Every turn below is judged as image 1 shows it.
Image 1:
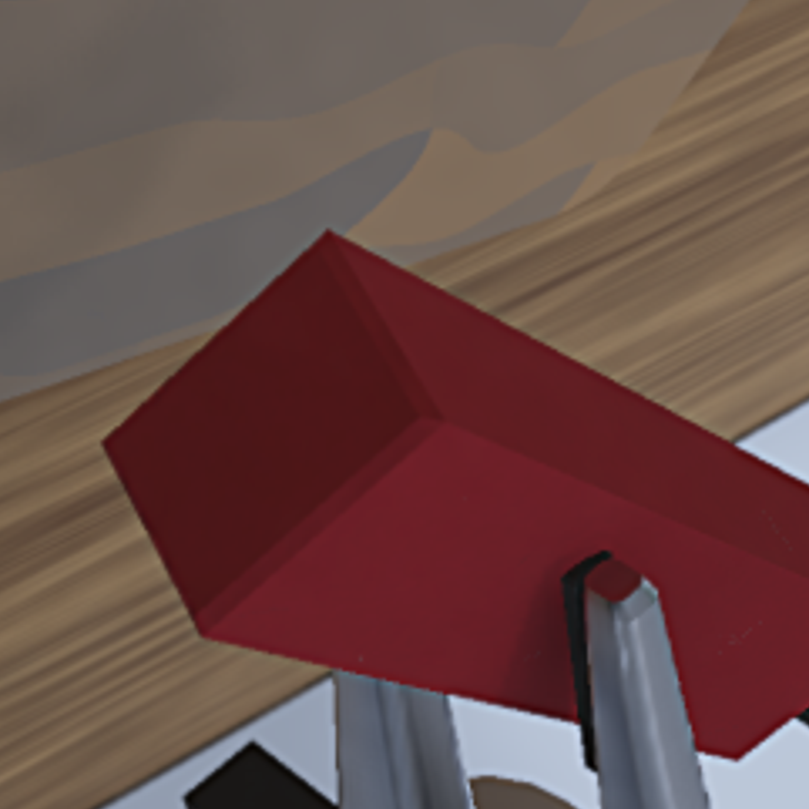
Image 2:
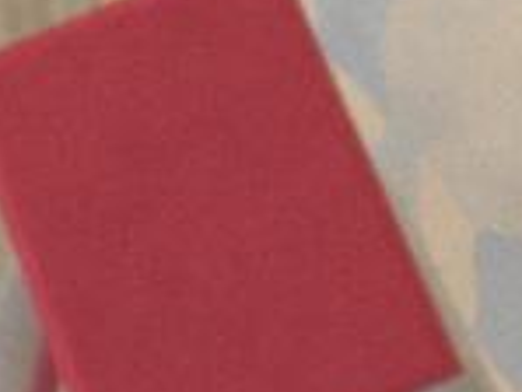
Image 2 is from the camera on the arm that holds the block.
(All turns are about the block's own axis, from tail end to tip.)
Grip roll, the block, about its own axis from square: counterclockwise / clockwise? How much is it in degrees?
Clockwise, 23 deg
